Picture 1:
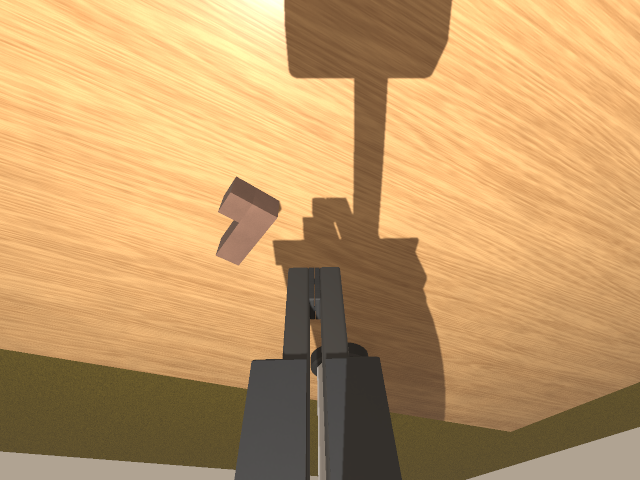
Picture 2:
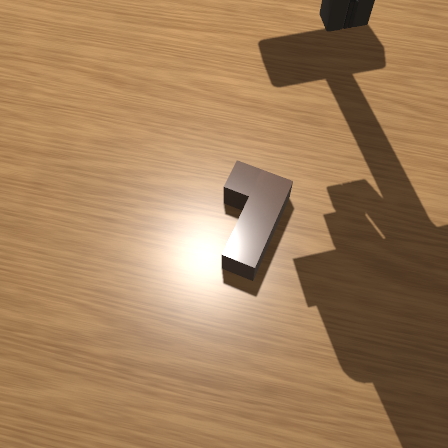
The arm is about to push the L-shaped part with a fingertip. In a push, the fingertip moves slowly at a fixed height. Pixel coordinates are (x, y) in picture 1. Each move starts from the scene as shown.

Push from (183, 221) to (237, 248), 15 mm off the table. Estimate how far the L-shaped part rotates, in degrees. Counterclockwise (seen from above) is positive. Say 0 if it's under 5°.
34

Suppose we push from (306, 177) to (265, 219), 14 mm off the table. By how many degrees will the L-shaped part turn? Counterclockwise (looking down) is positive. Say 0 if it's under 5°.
-12

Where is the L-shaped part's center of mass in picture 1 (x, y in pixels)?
(245, 222)
